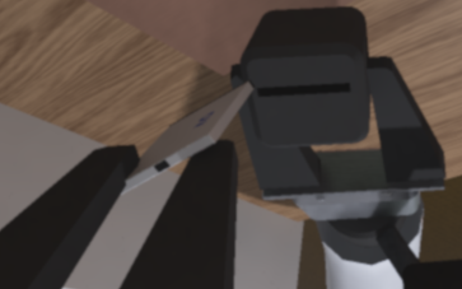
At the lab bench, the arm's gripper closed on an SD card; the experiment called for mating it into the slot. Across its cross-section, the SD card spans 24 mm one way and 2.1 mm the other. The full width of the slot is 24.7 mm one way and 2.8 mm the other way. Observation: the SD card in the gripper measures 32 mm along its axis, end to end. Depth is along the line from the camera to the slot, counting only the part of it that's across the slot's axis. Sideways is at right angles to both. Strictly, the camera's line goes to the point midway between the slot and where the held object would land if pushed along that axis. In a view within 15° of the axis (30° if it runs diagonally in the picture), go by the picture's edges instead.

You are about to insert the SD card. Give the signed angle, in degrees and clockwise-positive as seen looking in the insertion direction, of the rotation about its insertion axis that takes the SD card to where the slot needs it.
+26.6°

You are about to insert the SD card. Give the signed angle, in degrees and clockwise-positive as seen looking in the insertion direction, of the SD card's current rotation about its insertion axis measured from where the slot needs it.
-26.6°

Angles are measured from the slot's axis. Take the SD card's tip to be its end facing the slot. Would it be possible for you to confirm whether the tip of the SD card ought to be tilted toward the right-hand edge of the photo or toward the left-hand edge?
It ought to be tilted toward the left-hand edge.

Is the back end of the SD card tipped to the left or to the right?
left

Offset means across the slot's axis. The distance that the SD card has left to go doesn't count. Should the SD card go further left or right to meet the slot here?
right

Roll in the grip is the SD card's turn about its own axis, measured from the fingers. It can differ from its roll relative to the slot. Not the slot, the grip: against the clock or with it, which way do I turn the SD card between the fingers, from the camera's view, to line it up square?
with

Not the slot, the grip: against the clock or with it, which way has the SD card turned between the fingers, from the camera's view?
against

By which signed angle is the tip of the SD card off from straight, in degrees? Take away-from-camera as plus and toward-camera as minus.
+6.6°

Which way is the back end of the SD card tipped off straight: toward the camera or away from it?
The back end is tipped toward the camera.

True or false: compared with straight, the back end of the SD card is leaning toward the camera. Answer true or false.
true
